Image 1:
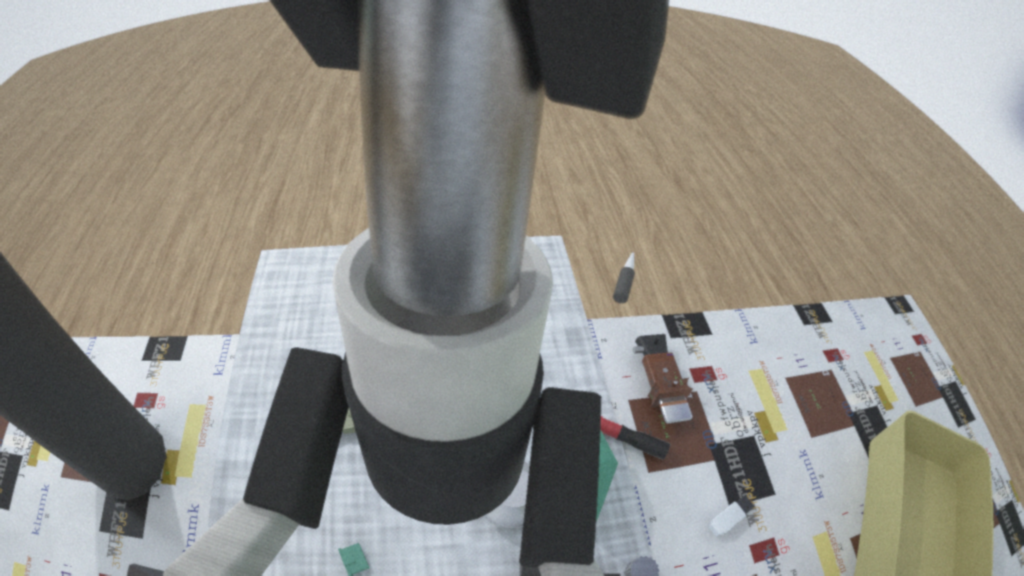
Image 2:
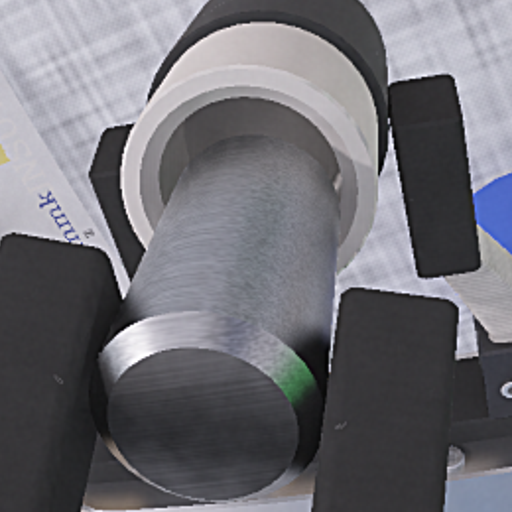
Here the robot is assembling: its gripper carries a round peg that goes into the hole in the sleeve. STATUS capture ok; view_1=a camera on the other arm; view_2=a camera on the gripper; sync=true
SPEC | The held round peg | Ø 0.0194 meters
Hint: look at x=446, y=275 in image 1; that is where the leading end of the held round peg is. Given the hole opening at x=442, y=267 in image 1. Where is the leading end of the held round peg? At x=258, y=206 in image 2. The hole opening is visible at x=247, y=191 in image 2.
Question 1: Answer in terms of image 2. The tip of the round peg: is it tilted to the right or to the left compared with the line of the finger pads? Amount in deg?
left, 2°
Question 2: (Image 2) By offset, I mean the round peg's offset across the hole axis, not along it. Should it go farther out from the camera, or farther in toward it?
Farther in toward the camera, 1 mm.
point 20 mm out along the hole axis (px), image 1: x=445, y=132
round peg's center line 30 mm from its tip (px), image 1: x=454, y=50
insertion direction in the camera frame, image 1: [-0.10, 0.75, 0.66]
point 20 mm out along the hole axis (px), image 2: x=223, y=273
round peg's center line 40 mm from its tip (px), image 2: x=205, y=412
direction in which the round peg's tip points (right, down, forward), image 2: [-0.02, -0.33, 0.94]
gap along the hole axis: 0 mm
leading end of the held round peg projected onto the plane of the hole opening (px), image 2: x=258, y=205
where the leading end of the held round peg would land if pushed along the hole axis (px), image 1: x=446, y=277
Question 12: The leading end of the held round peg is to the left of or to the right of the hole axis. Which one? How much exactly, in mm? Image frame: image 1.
right, 1 mm
